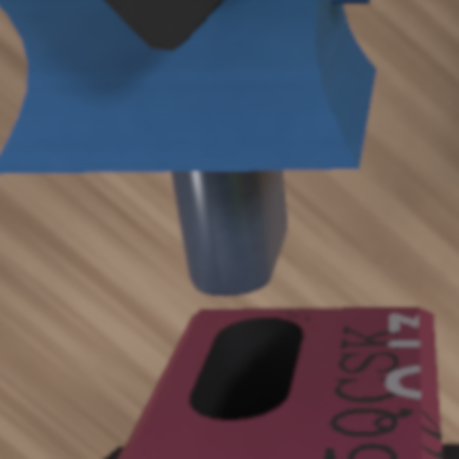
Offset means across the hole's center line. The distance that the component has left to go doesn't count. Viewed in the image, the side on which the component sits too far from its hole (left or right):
Right

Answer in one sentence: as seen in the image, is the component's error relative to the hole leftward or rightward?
Its error is rightward.

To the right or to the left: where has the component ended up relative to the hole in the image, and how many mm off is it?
To the right, 0.8 mm
